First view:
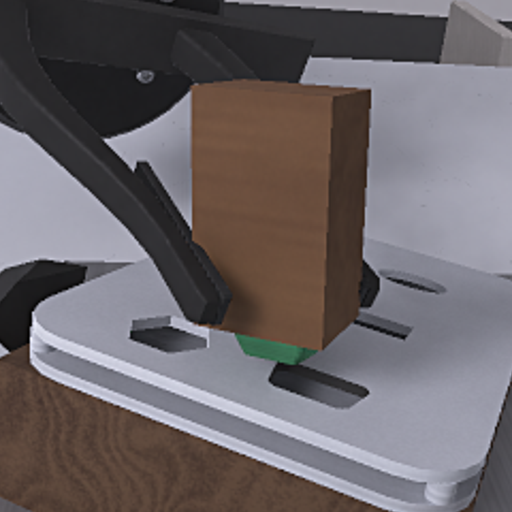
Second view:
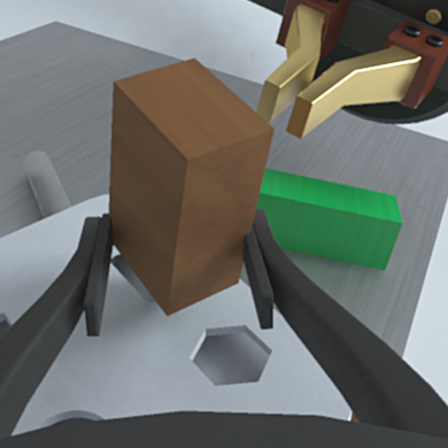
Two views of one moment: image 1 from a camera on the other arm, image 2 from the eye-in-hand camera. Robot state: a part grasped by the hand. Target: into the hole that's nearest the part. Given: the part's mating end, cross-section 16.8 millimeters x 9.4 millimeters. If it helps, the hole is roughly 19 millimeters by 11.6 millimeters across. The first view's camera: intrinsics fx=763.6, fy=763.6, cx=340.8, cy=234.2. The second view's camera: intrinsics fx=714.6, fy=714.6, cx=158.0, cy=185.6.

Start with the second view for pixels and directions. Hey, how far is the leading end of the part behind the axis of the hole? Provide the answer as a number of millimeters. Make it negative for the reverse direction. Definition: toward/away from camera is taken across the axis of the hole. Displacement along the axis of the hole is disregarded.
-7

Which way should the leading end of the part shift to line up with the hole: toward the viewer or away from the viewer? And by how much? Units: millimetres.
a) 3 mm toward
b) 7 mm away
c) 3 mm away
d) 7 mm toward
b

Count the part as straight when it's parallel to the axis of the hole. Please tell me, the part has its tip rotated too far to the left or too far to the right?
Too far to the left.

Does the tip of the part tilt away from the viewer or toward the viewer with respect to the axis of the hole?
away

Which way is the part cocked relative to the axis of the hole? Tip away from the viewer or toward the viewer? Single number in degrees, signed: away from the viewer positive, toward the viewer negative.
6
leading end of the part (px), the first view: (277, 352)
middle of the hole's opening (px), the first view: (315, 384)
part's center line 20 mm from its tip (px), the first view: (280, 250)
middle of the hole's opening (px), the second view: (148, 271)
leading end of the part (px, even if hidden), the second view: (169, 278)
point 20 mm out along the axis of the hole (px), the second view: (143, 205)
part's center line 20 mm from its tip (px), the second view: (177, 216)
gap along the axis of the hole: 4 mm
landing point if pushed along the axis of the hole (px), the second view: (169, 290)
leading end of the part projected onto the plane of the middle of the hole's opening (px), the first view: (274, 370)

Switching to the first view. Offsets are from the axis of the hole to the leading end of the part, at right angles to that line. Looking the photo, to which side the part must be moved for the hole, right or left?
Right

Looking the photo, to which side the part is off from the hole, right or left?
Left

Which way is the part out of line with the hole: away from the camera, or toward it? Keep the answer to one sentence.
It is out of line away from the camera.
